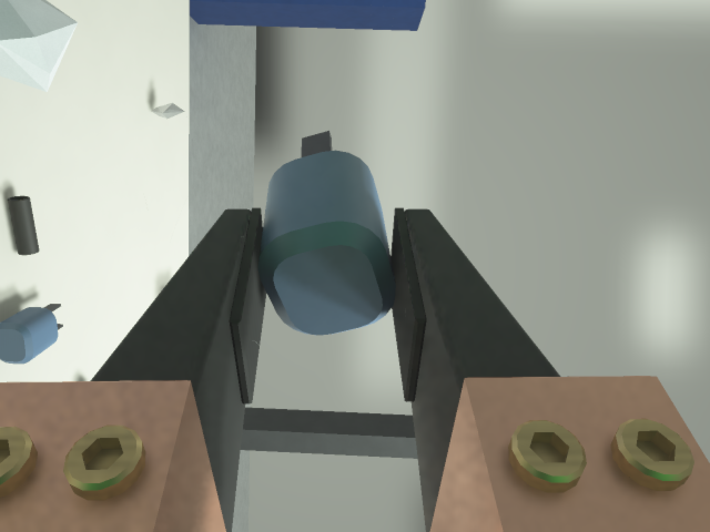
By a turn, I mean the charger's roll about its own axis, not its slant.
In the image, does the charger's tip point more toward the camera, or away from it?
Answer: Away
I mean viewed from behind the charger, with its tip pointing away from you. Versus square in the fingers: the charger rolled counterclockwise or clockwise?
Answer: Counterclockwise
